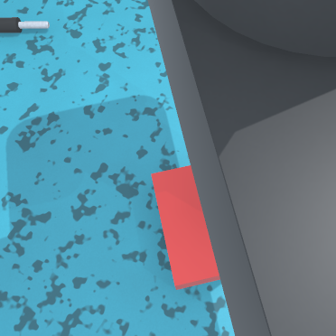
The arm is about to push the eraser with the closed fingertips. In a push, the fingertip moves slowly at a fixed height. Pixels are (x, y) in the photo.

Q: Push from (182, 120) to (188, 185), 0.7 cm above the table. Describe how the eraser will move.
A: It slides along with almost no turn.
